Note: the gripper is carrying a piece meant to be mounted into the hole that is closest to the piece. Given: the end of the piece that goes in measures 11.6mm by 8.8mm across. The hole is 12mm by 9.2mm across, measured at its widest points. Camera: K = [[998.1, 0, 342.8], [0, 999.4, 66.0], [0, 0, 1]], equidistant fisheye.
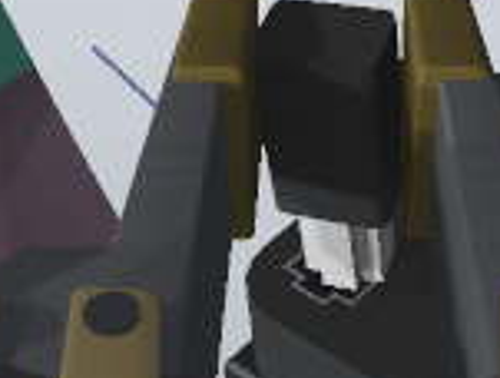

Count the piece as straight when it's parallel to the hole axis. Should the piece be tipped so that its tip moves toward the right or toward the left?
Its tip should move toward the left.
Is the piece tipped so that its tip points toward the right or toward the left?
Its tip points toward the right.
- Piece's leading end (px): [351, 259]
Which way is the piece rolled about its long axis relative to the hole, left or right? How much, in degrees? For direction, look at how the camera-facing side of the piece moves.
20° right
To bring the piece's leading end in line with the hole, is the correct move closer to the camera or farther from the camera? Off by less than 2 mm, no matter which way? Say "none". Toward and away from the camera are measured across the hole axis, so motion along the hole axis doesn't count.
none
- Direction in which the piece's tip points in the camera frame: [0.09, 0.77, 0.64]
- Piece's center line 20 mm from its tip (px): [339, 166]
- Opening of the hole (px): [334, 270]
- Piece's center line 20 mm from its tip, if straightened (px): [348, 156]
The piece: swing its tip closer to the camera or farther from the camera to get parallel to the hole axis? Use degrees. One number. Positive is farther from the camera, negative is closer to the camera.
-5
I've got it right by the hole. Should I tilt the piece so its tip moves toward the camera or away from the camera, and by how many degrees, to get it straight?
Tip toward the camera, 5°
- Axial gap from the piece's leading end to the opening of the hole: 3.3 mm
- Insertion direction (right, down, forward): [0.02, 0.82, 0.57]
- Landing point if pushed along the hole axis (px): [351, 275]
